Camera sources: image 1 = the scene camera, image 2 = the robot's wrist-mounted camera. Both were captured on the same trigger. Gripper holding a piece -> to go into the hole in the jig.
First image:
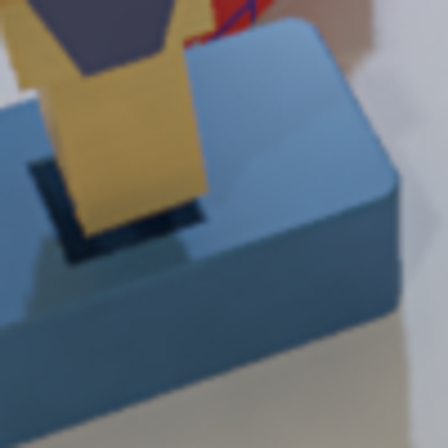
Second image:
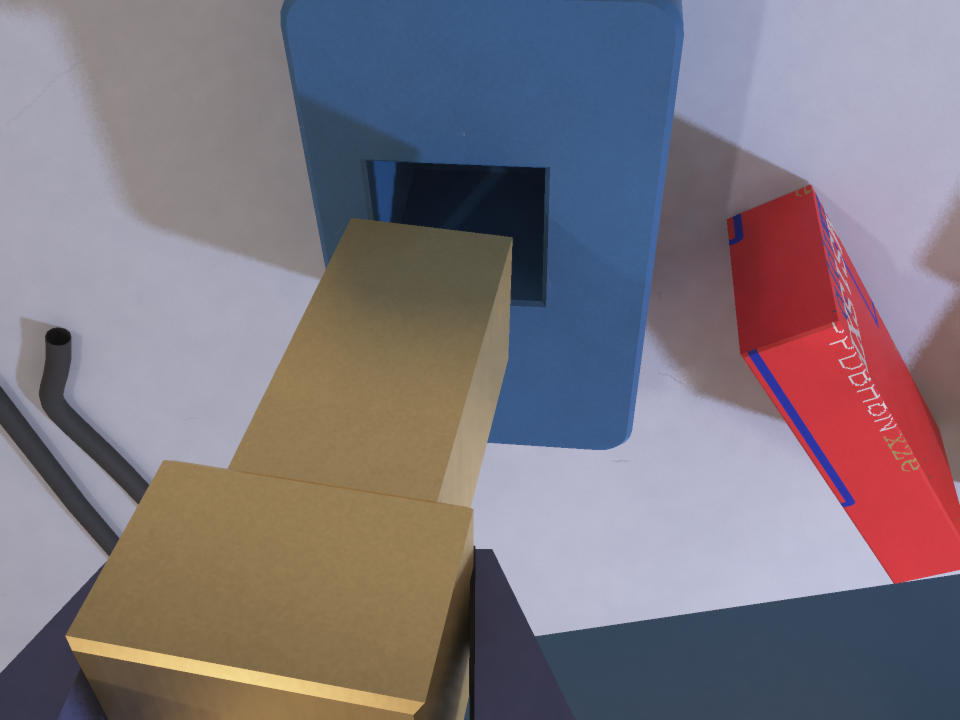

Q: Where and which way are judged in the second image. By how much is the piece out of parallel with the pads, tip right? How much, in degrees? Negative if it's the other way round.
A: 11
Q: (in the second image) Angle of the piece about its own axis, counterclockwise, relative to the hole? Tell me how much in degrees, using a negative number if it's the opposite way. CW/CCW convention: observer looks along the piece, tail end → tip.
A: -1
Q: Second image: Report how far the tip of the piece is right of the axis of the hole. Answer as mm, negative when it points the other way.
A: -2.6
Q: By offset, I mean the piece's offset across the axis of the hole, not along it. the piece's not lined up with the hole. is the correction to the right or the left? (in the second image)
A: to the right
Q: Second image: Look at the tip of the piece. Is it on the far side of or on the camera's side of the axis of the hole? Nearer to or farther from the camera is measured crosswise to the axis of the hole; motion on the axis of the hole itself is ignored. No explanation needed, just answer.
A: far side
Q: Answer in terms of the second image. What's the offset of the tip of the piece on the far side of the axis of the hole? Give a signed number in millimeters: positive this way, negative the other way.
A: 3.7
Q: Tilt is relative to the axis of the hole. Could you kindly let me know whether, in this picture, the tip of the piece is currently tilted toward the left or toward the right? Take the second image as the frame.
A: The tip is tilted toward the right.
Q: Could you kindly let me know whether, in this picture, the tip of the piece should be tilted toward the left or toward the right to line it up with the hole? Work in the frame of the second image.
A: The tip should be tilted toward the left.
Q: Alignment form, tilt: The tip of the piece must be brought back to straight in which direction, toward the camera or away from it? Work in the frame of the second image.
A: The tip must be brought back 2° toward the camera.
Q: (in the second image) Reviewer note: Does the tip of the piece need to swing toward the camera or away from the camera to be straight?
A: The tip needs to swing 2° toward the camera.
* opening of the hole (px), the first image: [115, 192]
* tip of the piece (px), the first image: [128, 164]
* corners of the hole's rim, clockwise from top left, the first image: [27, 164], [158, 123], [205, 220], [70, 265]
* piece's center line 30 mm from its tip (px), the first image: [109, 84]
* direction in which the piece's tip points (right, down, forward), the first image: [0.02, 0.56, 0.83]
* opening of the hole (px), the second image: [458, 237]
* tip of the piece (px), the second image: [433, 291]
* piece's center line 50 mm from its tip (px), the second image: [355, 508]
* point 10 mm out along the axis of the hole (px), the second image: [451, 273]
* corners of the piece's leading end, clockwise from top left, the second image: [351, 217], [512, 237], [508, 358], [363, 338]
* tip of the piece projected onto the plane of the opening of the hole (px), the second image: [441, 249]
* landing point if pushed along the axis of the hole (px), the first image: [133, 198]
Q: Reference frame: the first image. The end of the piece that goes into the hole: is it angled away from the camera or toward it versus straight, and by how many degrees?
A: Away from the camera, 5°
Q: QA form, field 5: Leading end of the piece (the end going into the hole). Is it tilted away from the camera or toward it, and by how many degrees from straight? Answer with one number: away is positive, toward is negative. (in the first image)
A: 5°
